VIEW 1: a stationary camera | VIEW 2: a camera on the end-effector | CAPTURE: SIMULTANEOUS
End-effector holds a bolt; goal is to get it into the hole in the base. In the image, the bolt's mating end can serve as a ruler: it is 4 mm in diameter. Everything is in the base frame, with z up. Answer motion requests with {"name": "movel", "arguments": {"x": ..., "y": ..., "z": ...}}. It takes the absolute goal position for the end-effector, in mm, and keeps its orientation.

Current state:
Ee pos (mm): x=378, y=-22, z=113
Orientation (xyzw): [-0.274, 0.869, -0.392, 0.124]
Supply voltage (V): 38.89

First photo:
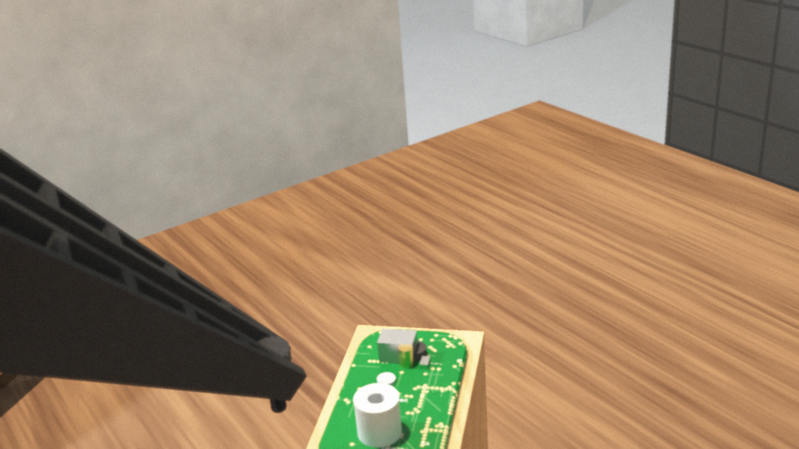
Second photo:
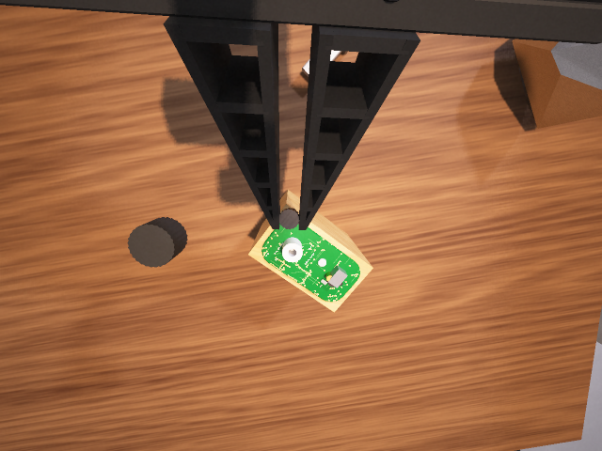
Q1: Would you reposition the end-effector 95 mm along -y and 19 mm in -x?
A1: {"name": "movel", "arguments": {"x": 359, "y": -117, "z": 113}}
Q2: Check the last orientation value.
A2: [-0.274, 0.869, -0.392, 0.124]
